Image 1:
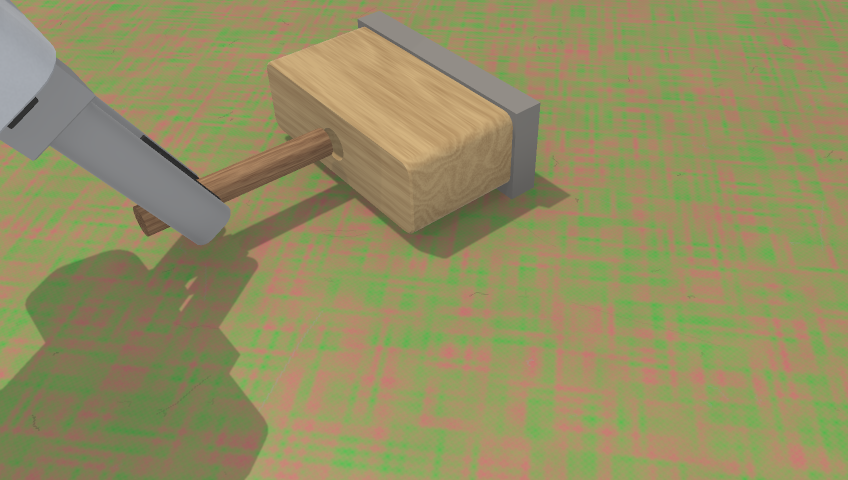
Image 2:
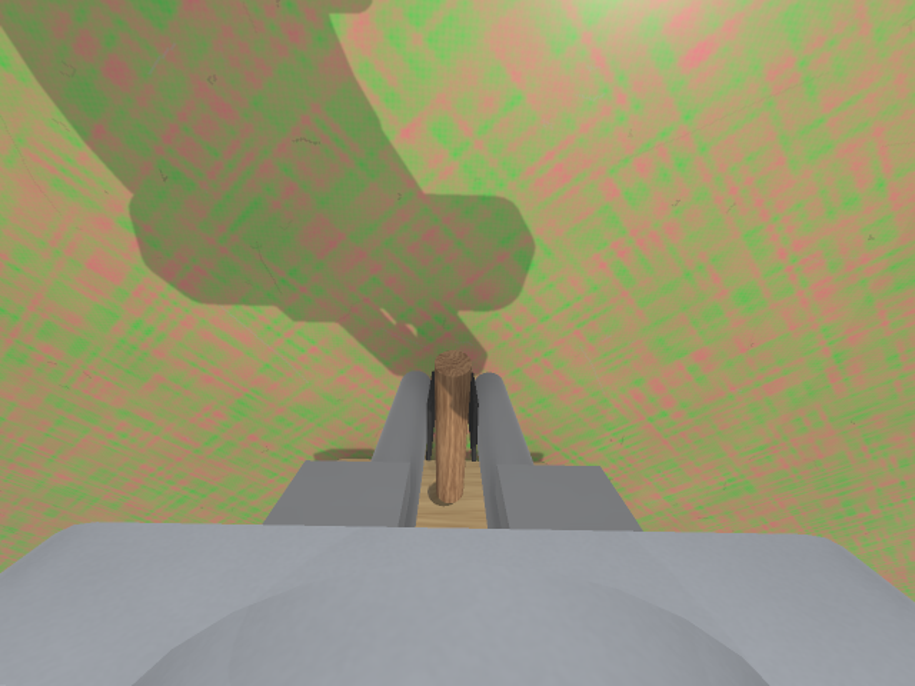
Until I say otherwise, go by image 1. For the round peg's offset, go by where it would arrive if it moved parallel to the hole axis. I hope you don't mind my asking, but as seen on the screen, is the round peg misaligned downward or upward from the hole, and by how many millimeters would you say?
Upward, 3 mm
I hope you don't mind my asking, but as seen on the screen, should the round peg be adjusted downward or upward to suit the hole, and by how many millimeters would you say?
Downward, 3 mm
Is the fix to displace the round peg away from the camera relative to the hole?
No
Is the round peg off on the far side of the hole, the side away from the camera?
Yes
